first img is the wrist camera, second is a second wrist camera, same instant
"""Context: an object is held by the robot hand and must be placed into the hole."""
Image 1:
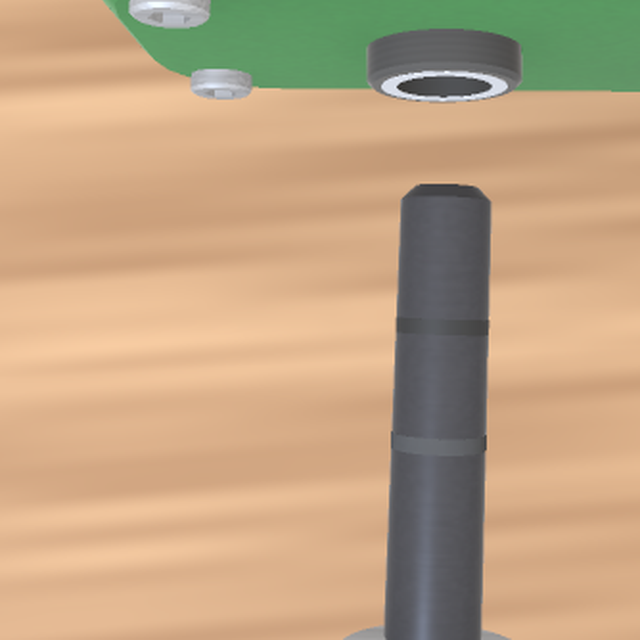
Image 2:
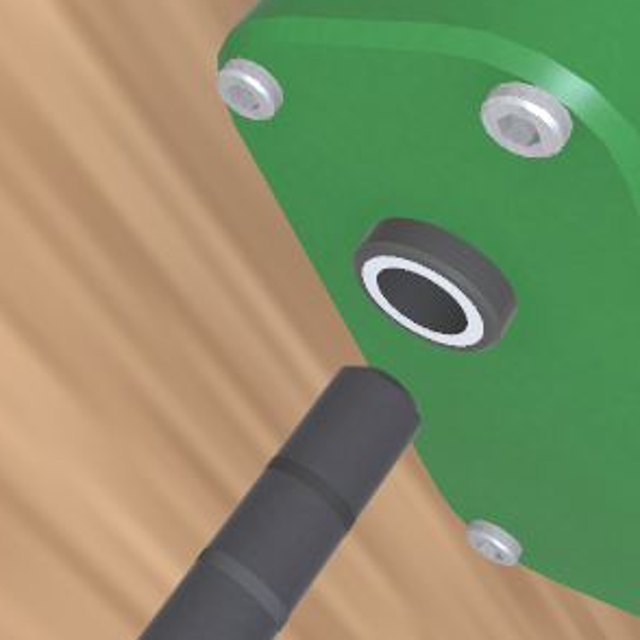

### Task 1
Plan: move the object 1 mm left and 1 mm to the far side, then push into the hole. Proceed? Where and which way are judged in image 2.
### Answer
No. Tilt the object's rear end 3 degrees right, pivoting on its tip. Then make that move, and push it straight in.
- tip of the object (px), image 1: (446, 187)
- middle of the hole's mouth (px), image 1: (444, 86)
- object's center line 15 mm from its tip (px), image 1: (439, 409)
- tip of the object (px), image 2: (386, 388)
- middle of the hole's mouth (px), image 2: (421, 301)
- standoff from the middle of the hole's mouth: 8 mm
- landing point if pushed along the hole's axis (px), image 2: (438, 306)
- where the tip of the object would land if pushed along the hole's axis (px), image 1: (446, 82)
